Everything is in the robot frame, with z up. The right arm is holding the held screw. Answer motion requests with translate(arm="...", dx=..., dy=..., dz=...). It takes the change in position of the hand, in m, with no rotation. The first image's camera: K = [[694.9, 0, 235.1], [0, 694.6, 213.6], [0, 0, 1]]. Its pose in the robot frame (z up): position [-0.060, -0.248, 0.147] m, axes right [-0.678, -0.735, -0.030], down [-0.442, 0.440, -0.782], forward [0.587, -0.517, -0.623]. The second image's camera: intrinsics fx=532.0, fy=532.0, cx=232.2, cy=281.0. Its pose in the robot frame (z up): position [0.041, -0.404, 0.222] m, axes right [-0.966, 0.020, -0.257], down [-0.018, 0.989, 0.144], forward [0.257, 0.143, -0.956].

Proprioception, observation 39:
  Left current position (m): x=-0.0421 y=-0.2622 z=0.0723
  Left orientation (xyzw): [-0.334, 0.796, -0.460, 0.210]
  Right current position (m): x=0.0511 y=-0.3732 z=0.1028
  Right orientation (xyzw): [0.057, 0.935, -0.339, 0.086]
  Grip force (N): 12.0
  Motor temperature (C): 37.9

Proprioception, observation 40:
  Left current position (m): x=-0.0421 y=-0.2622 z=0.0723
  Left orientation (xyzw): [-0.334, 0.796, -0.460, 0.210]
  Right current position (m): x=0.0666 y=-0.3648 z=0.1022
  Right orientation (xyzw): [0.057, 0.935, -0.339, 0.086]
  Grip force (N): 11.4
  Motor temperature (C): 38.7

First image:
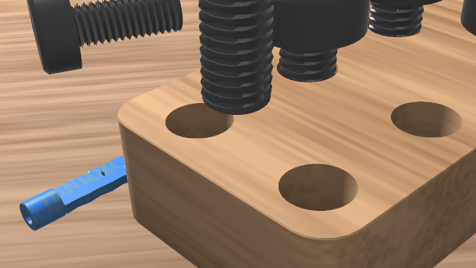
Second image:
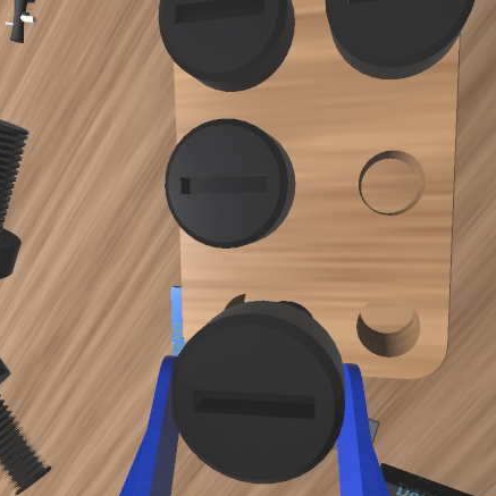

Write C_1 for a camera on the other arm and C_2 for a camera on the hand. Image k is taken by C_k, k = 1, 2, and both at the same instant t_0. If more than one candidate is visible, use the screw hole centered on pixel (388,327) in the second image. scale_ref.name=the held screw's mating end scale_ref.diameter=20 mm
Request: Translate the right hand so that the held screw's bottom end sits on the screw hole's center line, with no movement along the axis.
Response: translate(arm="right", dx=-0.0323, dy=0.0011, dz=0.0000)
